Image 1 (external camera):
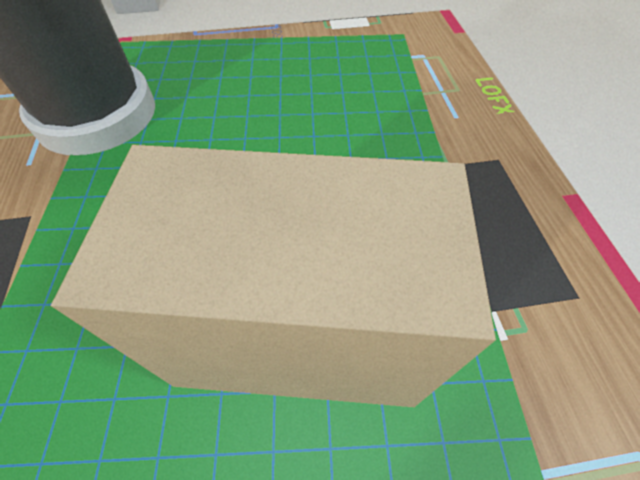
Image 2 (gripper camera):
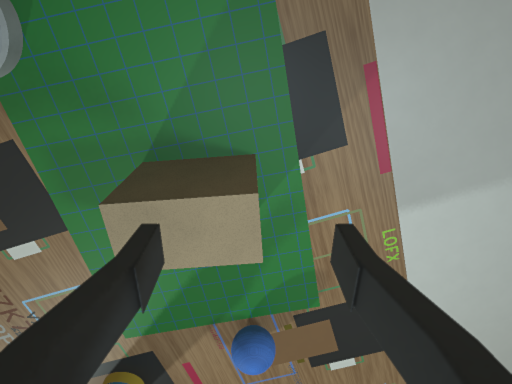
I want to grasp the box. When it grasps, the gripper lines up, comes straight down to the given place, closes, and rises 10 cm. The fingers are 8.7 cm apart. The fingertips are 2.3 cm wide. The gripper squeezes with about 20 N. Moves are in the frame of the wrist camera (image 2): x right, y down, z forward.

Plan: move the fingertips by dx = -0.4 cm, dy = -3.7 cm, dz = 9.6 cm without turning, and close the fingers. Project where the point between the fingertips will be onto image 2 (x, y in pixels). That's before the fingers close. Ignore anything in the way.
(245, 178)

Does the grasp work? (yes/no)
no
